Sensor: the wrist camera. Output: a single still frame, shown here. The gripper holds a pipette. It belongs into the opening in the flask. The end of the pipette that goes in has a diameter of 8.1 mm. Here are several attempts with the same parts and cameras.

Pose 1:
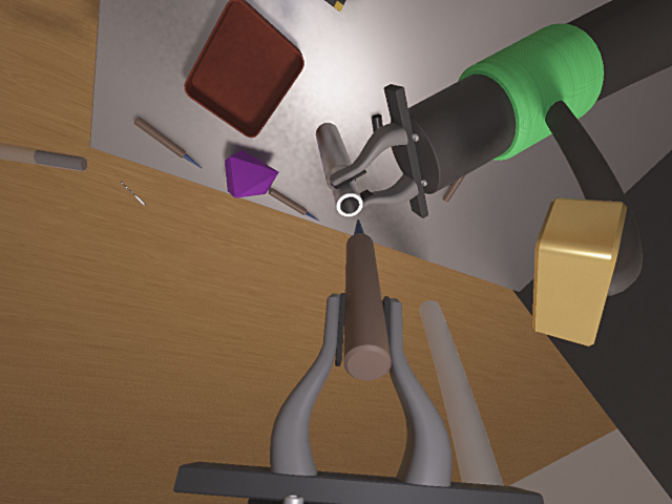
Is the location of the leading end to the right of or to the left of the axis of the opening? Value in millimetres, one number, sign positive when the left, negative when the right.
-2
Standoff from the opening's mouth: 22 mm

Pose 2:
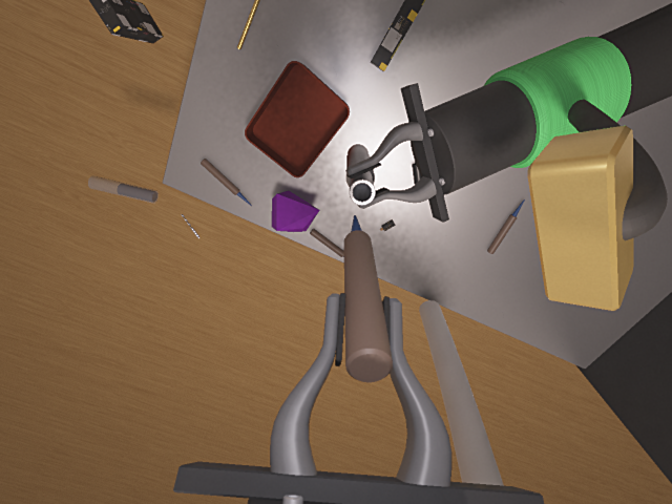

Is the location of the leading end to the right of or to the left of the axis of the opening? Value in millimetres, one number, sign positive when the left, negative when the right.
5
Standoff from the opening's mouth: 30 mm

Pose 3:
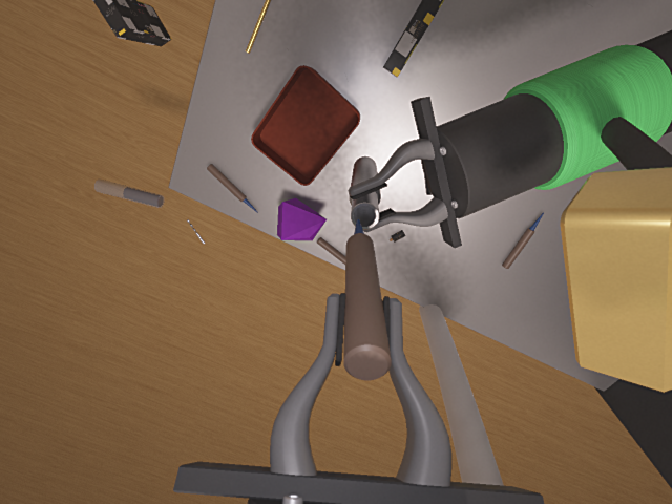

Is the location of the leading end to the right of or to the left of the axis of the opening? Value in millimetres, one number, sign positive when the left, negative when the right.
4
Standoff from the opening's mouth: 4 mm
